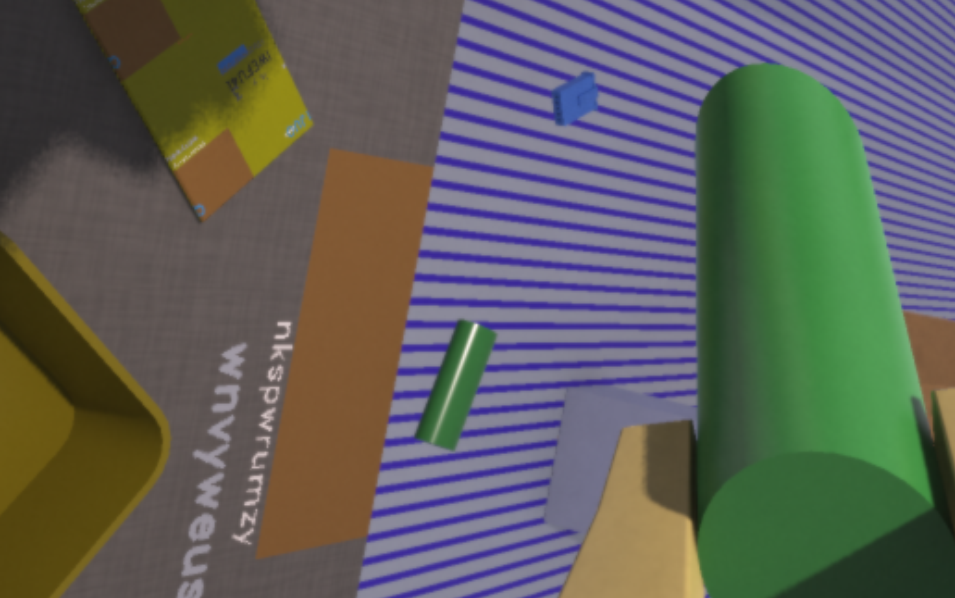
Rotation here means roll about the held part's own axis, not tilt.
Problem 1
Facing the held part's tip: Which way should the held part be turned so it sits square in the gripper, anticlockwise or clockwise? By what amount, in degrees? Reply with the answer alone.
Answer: 17.3 degrees anticlockwise
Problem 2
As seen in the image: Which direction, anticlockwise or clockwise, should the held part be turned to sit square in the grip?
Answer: clockwise
